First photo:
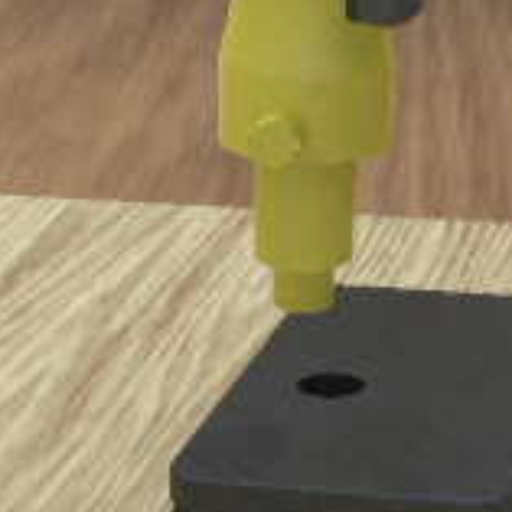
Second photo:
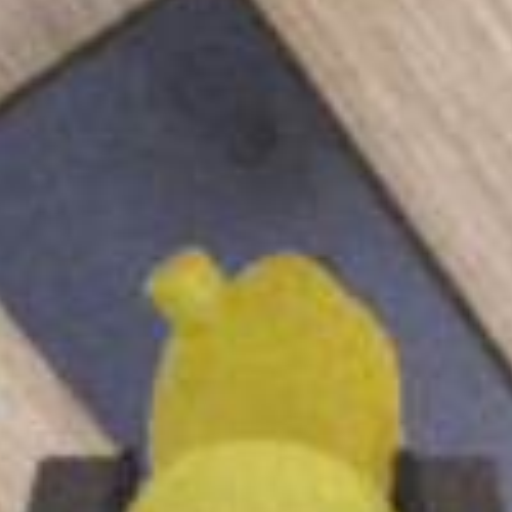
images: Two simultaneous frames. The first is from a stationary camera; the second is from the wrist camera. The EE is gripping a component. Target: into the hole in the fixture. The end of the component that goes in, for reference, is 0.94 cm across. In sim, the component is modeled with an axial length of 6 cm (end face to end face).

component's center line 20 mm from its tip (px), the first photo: (305,174)
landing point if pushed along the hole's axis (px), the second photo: (288,238)
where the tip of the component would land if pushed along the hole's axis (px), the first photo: (303,399)
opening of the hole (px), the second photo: (301,288)
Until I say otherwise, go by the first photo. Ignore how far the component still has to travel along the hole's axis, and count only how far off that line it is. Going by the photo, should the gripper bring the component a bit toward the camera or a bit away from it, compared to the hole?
A bit away from the camera, 5.9 mm.
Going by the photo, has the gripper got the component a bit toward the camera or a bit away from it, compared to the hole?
A bit toward the camera, 5.9 mm.
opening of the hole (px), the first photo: (331,385)
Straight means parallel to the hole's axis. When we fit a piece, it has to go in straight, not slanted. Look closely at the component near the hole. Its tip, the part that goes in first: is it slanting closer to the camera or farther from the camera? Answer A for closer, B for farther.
B
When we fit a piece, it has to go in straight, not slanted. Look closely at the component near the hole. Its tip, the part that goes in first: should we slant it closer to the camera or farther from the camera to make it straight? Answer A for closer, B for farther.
A
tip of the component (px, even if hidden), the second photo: (288,287)
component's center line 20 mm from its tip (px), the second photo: (281,362)
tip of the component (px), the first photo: (302,302)
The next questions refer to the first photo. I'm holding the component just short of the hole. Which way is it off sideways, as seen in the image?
Left.
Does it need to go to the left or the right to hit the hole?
right
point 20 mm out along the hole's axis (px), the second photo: (302,357)
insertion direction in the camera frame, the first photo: [0.00, 0.97, 0.25]
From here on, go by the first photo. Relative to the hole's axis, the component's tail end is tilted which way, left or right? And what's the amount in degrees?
right, 1°
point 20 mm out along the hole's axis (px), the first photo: (330,259)
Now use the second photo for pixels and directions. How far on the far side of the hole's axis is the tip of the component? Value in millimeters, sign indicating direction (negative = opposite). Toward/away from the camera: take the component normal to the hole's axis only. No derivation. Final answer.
-7.0
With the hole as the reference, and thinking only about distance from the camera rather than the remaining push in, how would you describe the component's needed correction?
Further from the camera
